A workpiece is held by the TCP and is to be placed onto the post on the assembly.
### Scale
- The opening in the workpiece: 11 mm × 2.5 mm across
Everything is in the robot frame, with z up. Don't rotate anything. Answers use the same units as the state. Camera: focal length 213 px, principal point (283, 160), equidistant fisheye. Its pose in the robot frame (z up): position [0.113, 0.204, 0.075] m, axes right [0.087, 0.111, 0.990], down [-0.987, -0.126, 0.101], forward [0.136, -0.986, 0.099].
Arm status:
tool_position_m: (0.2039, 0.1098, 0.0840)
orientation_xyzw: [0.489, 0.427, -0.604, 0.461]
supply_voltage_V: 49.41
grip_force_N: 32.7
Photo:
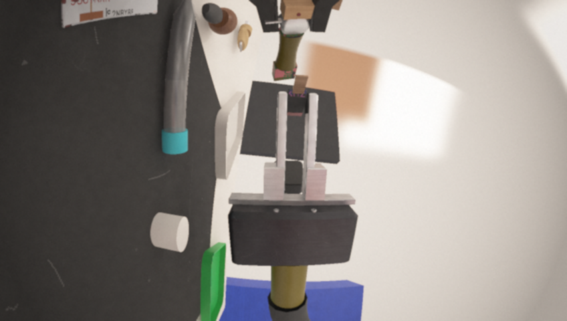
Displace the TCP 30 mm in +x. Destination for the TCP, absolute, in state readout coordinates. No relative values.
(0.2339, 0.1098, 0.0840)
